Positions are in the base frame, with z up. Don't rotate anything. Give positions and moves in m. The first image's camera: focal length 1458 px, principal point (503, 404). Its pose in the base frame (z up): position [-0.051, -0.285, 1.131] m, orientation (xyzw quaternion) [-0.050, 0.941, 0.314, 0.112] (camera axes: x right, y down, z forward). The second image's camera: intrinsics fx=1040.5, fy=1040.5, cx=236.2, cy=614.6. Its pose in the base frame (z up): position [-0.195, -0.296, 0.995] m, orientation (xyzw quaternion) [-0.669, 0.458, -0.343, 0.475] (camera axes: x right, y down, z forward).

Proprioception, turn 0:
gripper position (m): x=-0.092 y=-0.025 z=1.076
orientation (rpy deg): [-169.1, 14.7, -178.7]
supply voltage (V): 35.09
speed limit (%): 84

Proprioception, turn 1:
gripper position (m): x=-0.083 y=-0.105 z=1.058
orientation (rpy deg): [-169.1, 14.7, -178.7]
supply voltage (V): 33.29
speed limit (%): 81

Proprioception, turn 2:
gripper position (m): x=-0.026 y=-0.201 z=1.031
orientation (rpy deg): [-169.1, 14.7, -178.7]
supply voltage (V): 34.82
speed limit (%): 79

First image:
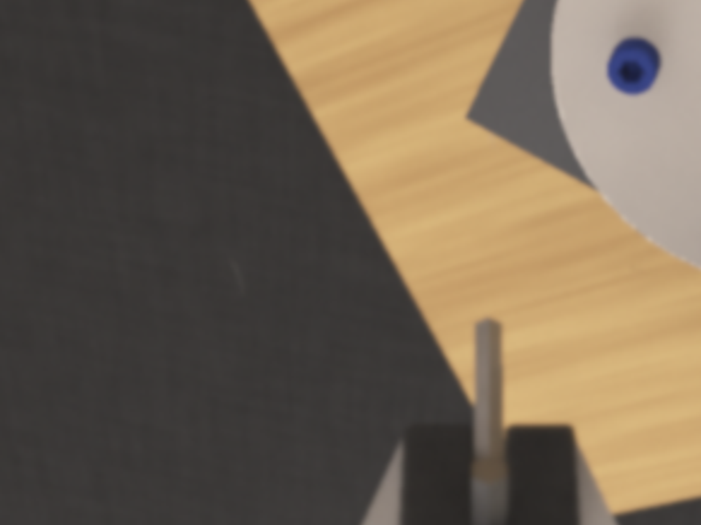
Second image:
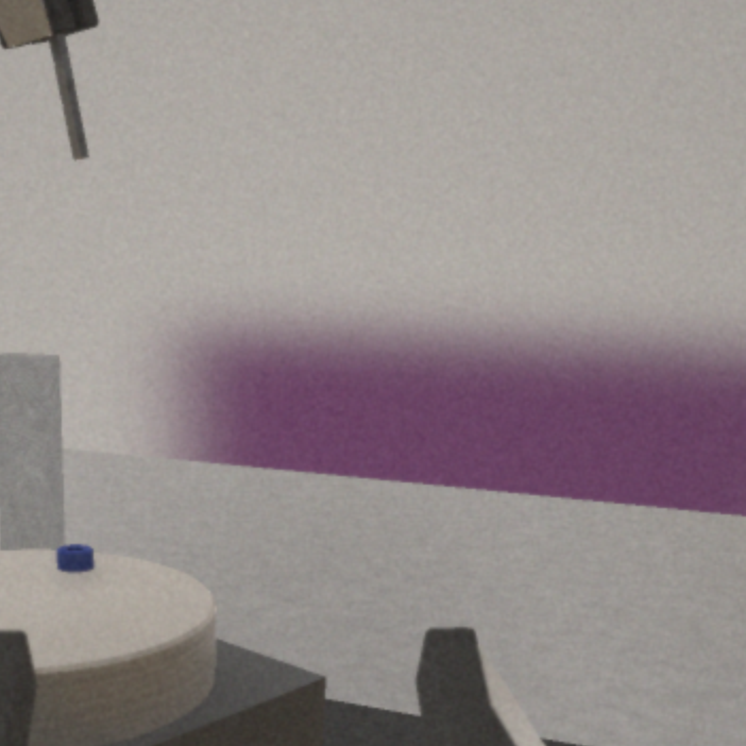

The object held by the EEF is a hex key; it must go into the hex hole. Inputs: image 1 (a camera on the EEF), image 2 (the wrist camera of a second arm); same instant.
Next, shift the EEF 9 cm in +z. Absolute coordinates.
x=-0.026 y=-0.201 z=1.121
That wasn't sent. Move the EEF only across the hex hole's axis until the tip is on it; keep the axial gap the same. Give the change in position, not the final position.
x=-0.003 y=0.002 z=0.000
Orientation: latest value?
[-169.1, 14.7, -178.7]
